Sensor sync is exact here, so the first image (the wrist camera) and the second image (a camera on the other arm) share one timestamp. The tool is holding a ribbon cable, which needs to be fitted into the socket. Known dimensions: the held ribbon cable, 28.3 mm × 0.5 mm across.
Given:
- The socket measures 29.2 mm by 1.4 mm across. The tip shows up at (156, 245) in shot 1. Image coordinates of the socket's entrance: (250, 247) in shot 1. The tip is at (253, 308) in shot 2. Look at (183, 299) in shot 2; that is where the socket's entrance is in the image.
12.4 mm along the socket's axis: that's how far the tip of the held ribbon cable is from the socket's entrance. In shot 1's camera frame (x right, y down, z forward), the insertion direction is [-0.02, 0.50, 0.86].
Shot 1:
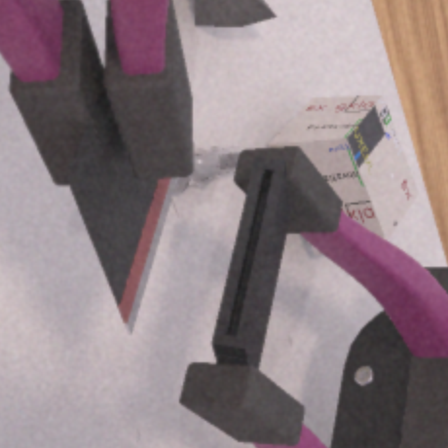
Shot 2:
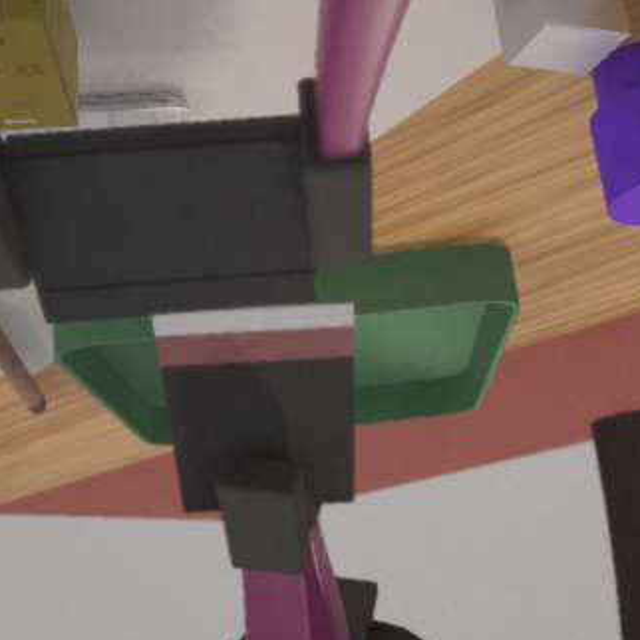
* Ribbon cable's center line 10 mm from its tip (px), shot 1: (147, 212)
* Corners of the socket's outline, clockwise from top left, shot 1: (264, 168), (272, 169), (235, 334), (226, 333)
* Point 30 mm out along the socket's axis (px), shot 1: (237, 156)
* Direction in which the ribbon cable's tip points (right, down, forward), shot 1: [-0.02, 0.54, 0.84]
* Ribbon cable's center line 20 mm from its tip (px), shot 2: (261, 407)
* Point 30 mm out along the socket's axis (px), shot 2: (214, 460)
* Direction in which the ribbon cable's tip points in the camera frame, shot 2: [0.00, -0.80, -0.61]
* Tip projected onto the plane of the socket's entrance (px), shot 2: (243, 238)
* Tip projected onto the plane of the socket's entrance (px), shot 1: (167, 277)

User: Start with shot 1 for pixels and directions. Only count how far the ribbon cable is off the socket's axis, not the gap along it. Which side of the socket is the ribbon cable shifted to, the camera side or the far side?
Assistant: The camera side, 2 mm.

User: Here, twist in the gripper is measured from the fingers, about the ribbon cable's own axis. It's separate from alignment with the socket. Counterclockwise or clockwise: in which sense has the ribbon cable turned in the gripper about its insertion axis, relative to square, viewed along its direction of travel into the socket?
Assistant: Clockwise

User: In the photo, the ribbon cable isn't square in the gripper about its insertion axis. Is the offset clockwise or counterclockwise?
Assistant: Clockwise

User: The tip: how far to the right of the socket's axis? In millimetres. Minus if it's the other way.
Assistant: -14

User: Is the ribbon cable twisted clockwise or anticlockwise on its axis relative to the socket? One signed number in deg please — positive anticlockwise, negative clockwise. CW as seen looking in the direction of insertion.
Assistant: -0.4

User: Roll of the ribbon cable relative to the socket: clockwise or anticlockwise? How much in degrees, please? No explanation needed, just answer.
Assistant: 0.4 degrees clockwise

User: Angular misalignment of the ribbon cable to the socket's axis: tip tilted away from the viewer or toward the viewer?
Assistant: Toward

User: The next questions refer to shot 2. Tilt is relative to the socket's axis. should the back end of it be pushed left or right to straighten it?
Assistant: right

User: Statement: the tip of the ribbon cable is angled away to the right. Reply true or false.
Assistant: true
